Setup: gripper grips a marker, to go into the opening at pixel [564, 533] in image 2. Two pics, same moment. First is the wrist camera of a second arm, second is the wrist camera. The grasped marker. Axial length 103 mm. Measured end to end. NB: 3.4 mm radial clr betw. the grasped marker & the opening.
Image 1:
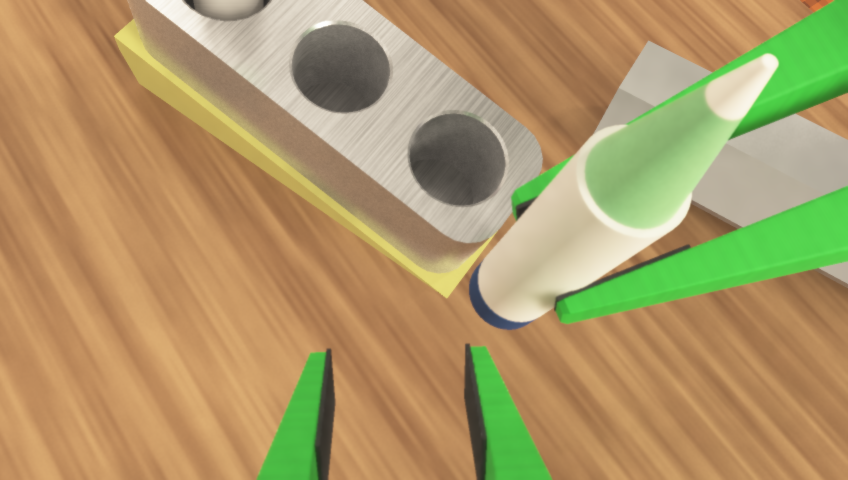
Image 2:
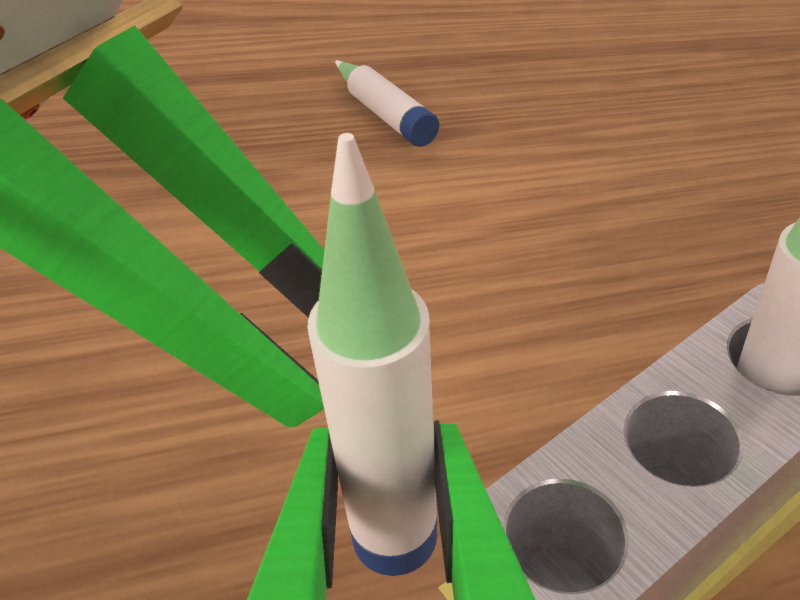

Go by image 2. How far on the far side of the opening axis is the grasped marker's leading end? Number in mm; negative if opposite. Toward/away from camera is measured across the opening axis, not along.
0
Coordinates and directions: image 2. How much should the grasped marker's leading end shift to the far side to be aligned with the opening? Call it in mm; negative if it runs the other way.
0
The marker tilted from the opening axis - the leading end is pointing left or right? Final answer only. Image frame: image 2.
Left
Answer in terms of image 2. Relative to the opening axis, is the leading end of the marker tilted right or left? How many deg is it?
3° left
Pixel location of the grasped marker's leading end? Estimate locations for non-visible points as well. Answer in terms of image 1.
[504, 292]
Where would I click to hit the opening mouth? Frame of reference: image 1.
[458, 157]
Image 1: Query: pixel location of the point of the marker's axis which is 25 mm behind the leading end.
[538, 263]
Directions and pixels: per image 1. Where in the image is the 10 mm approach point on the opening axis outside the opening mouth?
[468, 142]
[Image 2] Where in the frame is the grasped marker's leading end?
[395, 536]
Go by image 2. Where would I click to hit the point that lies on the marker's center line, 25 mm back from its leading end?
[387, 476]
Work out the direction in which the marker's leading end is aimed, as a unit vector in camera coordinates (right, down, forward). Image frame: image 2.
[0.05, 0.70, 0.71]
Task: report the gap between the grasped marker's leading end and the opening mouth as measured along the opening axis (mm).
2
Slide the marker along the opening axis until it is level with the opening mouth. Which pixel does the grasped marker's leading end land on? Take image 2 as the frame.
[396, 541]
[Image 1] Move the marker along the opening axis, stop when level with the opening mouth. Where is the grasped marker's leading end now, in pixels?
[502, 294]
